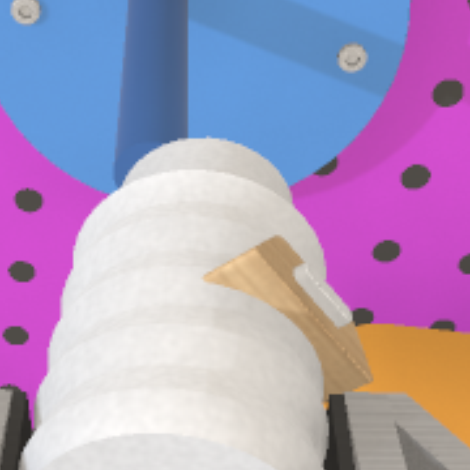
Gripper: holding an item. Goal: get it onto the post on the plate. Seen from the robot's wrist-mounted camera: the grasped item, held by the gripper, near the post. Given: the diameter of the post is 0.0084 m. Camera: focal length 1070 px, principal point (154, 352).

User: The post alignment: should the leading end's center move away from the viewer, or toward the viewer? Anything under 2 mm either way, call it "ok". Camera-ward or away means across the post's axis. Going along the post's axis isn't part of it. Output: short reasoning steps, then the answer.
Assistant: Leading end at (205, 212), post at (150, 174)
Gap along the axis ≈ 12.3 mm
Pushed straight on, it lands at (203, 145)
Its miss has a component of 28.8 px toward the viewer
Scale that way ≈ 7.78 px/mm
Offset = 28.8 / 7.78 = 3.7 mm
Answer: Away
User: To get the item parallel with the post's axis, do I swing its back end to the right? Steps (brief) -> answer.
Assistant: Leading end at (205, 212)
30 mm back along its center line: (180, 432)
If it were straight, that would be at (211, 432)
The difference has a component of 31.0 px to the left
At about 12.54 px/mm, that's 31.0 / 12.54 = 2.5 mm
Its back end leans asin(2.5 / 30) = 5° that way, so its leading end points to the right
Answer: Yes
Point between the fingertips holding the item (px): (177, 423)
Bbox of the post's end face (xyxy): [113, 141, 188, 205]
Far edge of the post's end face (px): (151, 205)
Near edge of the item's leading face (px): (207, 136)
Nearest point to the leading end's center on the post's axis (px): (148, 241)
